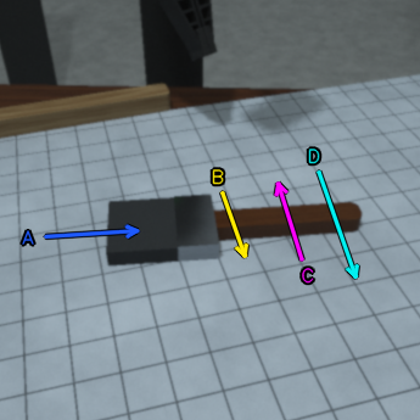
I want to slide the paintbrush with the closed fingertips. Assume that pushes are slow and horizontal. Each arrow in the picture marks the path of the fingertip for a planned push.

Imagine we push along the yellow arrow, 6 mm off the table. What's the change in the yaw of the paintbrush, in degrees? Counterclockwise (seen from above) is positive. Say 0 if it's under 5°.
-24
